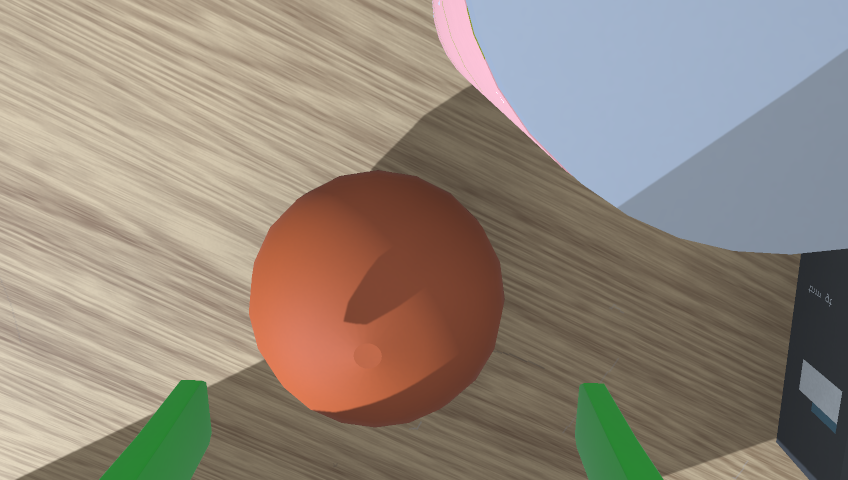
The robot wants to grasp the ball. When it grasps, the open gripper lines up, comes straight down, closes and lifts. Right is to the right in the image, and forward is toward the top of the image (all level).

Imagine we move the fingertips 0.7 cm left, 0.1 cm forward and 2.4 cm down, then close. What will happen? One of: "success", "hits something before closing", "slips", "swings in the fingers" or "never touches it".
slips

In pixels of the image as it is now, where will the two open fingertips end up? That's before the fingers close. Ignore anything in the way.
(212, 341) and (519, 343)
